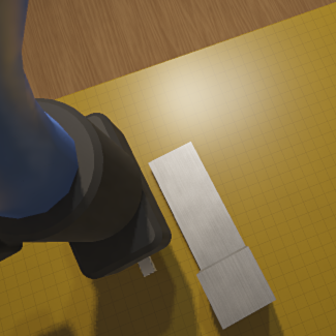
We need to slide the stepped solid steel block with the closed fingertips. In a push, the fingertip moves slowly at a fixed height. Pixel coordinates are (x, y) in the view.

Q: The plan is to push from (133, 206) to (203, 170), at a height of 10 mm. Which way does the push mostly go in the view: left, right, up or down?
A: right

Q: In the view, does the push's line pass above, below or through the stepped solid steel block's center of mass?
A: Above it

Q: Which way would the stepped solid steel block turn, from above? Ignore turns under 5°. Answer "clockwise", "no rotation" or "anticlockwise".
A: clockwise
